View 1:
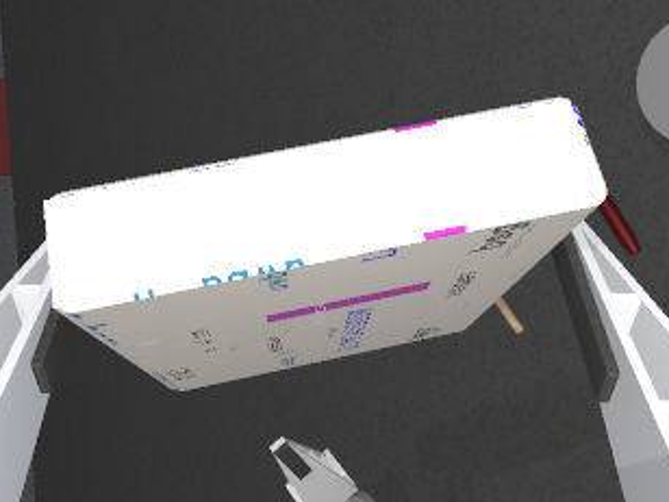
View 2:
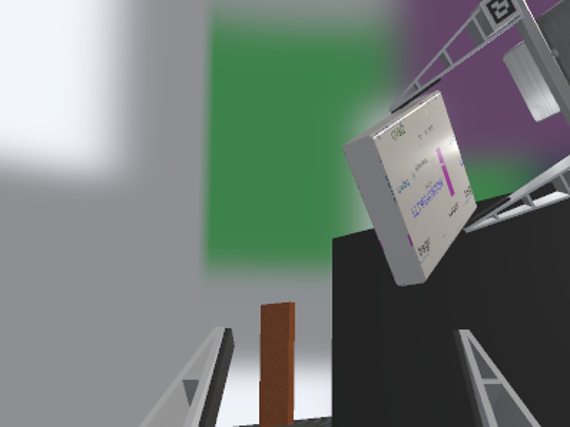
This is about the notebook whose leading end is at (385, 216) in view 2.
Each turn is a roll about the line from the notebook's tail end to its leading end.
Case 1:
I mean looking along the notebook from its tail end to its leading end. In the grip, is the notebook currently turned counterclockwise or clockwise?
Counterclockwise
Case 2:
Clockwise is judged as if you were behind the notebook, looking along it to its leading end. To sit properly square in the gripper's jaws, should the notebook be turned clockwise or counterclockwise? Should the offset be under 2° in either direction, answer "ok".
Clockwise
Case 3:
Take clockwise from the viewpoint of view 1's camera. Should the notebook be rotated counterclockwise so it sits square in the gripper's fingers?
No
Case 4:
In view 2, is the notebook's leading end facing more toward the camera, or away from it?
Toward
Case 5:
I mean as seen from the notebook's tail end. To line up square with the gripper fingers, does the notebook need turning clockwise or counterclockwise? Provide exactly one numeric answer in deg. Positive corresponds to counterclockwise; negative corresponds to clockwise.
-13
